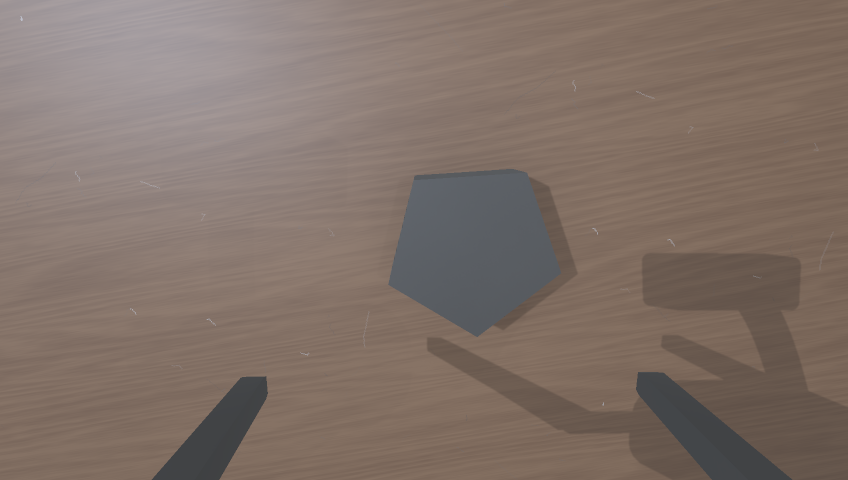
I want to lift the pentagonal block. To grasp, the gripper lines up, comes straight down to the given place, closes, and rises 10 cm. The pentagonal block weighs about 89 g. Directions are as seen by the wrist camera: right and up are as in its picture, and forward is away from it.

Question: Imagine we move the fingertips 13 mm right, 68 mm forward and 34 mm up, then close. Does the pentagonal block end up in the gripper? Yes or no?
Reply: Yes
